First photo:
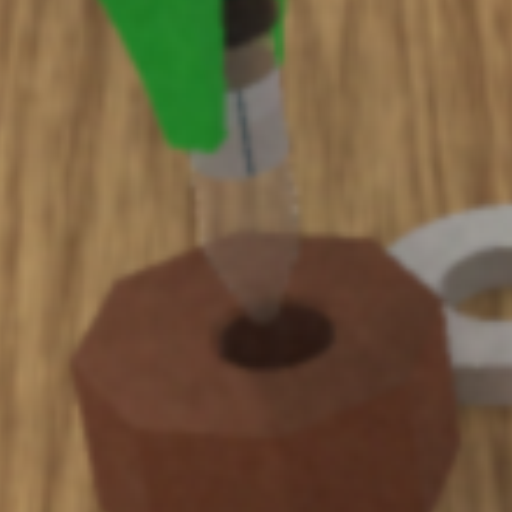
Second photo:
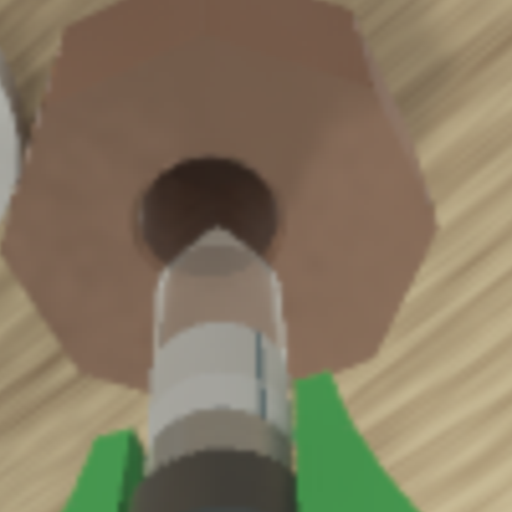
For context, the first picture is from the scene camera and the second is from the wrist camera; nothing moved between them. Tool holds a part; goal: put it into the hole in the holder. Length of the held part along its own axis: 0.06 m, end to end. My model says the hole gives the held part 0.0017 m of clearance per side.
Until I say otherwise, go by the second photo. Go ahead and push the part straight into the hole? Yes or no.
Yes. It's lined up and straight, so push it straight in.

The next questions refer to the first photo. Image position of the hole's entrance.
(275, 331)

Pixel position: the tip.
(263, 316)

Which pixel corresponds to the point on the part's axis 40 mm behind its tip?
(230, 92)

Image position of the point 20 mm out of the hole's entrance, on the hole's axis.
(258, 222)

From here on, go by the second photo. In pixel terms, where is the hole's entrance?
(209, 223)

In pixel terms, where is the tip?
(217, 241)

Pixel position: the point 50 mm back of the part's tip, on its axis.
(221, 502)

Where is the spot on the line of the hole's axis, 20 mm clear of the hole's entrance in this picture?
(209, 308)

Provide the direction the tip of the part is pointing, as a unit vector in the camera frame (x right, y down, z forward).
[0.00, -0.38, 0.93]

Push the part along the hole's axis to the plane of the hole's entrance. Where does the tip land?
(217, 228)

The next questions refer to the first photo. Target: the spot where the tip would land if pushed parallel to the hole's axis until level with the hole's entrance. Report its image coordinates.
(266, 333)
